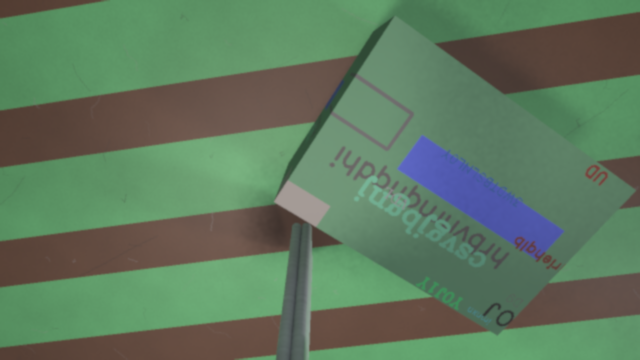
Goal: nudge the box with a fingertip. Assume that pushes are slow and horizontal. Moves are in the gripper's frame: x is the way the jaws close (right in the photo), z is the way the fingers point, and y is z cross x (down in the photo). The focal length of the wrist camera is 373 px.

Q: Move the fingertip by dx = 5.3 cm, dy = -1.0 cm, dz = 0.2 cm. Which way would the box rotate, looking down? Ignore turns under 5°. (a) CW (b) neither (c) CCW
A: c

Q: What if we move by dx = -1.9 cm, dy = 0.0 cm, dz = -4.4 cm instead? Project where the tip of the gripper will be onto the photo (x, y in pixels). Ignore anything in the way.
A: (234, 335)
